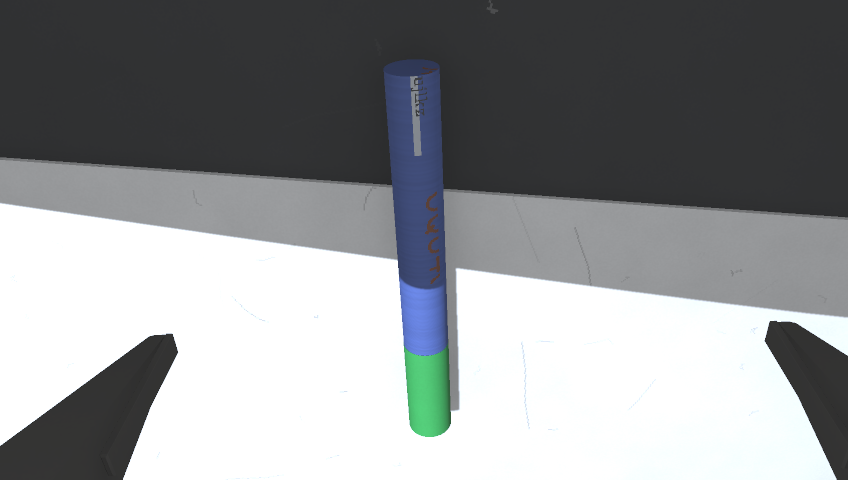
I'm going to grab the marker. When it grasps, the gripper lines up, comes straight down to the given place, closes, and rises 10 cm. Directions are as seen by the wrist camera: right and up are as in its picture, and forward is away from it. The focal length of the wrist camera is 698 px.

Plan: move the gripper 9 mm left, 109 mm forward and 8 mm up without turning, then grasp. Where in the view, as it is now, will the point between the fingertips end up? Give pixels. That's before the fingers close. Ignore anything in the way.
(418, 269)

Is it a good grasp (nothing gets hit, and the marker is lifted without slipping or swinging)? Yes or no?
Yes

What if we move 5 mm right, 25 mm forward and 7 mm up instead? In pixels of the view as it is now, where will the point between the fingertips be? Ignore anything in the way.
(482, 288)

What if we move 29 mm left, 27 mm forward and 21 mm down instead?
(327, 415)

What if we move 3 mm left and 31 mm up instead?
(446, 168)

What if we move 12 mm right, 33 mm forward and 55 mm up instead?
(508, 75)
